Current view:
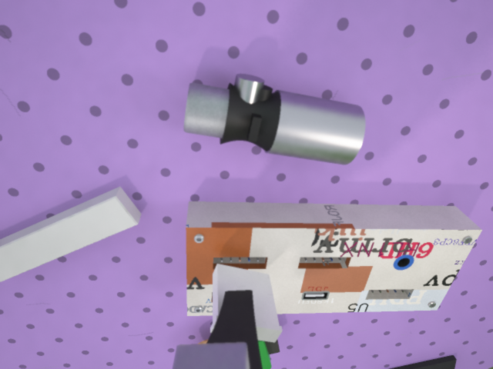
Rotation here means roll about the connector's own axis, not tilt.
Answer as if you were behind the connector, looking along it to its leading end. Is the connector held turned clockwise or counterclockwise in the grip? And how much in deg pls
Clockwise, 25 deg
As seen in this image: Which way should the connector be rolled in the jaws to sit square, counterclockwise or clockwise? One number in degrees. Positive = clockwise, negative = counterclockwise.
-25
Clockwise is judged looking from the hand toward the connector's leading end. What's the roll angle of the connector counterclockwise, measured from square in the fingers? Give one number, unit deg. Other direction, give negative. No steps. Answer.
-25
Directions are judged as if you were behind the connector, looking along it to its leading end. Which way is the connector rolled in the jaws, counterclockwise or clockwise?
Clockwise
